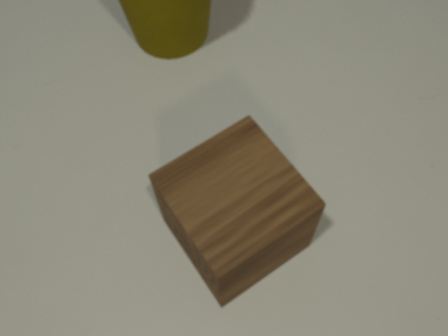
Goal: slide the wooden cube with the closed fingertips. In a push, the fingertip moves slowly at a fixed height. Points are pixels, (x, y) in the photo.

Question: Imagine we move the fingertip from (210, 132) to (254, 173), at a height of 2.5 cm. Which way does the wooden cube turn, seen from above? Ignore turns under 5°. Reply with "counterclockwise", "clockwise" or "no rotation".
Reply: clockwise
